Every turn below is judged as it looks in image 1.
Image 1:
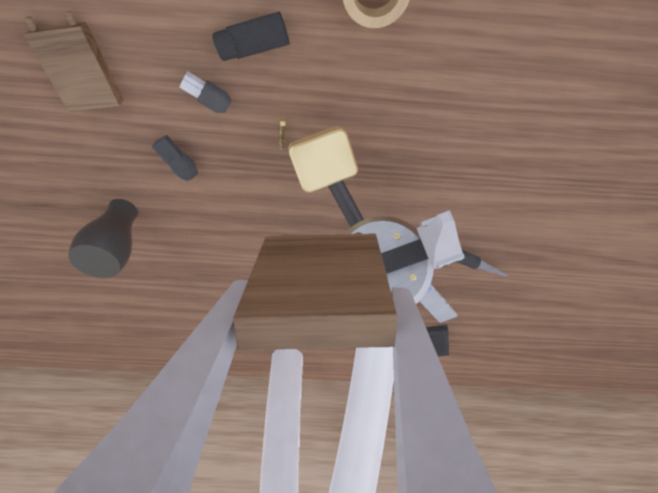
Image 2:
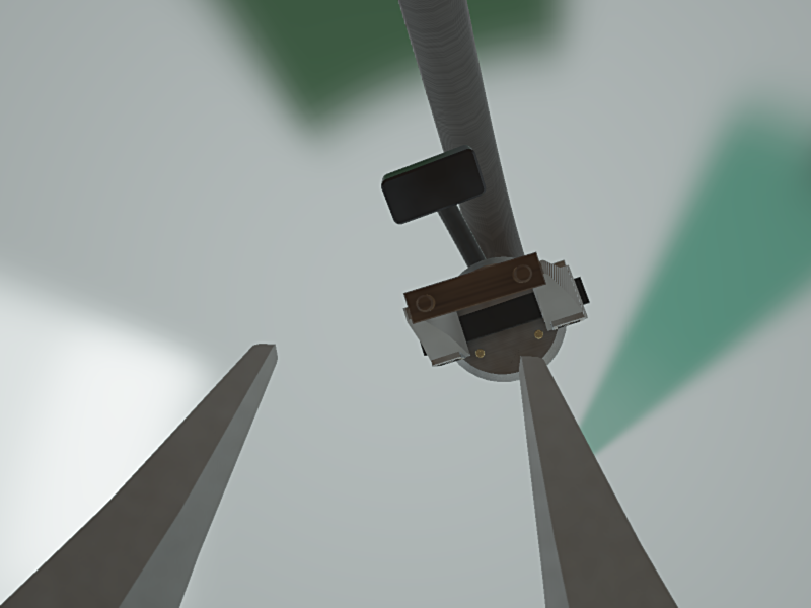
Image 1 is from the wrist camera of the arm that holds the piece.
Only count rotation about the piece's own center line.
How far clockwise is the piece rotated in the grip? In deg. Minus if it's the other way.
-2.1
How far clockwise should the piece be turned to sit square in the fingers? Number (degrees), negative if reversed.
2.1
